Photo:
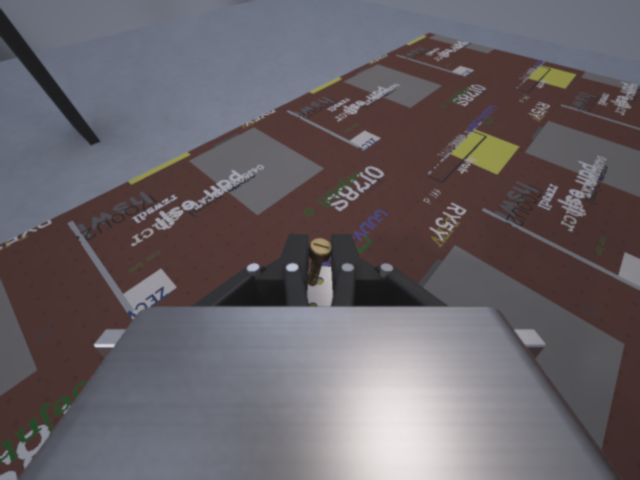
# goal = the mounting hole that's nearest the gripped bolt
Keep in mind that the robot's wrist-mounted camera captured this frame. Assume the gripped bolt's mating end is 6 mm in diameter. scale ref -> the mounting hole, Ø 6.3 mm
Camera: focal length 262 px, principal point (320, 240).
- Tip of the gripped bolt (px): (311, 282)
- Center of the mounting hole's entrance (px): (313, 306)
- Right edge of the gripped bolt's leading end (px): (317, 282)
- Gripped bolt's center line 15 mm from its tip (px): (316, 265)
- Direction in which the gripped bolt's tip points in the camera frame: [-0.17, 0.71, 0.68]
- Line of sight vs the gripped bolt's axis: 37.5°
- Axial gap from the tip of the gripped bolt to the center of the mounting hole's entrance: 29 mm
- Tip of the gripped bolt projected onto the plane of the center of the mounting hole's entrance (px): (313, 303)
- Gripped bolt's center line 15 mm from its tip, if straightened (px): (311, 268)
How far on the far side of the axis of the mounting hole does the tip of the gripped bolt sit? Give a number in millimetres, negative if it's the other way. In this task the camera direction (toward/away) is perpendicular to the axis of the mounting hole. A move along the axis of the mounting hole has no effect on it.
3
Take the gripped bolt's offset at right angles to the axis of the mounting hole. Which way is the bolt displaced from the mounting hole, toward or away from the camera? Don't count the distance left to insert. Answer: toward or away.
away
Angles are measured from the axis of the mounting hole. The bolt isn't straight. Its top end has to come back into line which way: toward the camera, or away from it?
toward
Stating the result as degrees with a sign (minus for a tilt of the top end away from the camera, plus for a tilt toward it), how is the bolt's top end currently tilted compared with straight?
-8.8°
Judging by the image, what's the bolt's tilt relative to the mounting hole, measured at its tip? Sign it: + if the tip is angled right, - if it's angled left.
-10.6°
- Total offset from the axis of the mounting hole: 3 mm
